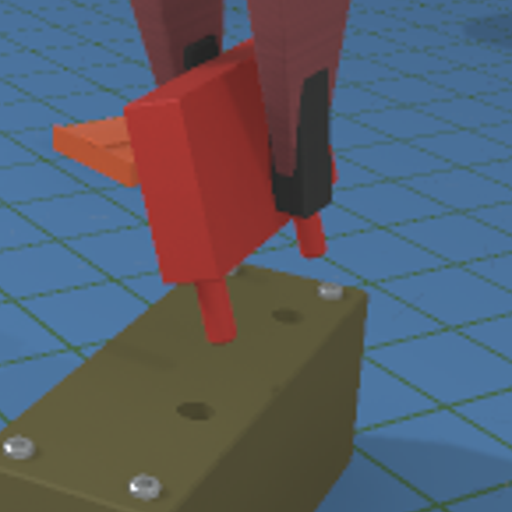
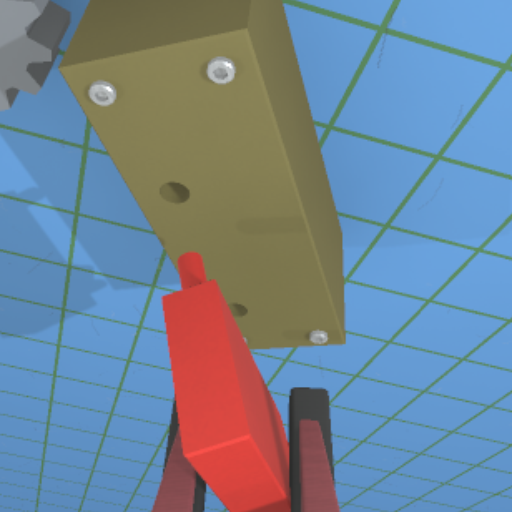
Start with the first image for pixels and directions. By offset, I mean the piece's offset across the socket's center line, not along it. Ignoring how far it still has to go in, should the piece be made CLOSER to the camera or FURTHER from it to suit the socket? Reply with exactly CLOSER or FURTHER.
CLOSER
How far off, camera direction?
9.7 mm too far from the camera.
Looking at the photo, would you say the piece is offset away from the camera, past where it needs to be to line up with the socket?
Yes
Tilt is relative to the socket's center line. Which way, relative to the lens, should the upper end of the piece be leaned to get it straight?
Toward the lens
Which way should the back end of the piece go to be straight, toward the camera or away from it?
Toward the camera, by 6°.
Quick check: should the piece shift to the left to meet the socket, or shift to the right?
It should shift to the left.
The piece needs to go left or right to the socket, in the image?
Left
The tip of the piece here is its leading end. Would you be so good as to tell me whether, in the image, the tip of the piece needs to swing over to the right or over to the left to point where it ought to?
It needs to swing 16° over to the left.
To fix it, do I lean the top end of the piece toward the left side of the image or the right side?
Right side
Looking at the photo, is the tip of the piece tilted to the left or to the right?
To the right.
